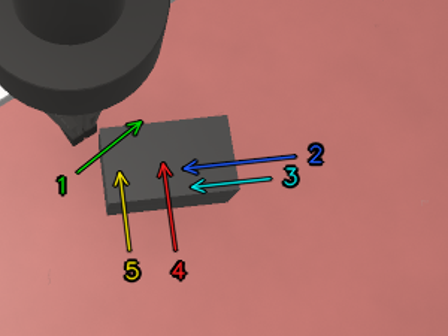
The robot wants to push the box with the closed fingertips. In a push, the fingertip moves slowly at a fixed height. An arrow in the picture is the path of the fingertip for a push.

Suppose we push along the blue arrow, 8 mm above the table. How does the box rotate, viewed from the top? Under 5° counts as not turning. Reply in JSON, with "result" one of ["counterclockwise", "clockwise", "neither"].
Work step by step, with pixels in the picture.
The push goes from (294, 156) to (184, 168).
In the picture, it goes mostly left.
The center of mass is at (165, 166). Projected to the push's height, it's at (163, 170).
The push's line passes through the center of mass.
Pushing left, through the center of mass, slides it with almost no turn.
Answer: {"result": "neither"}
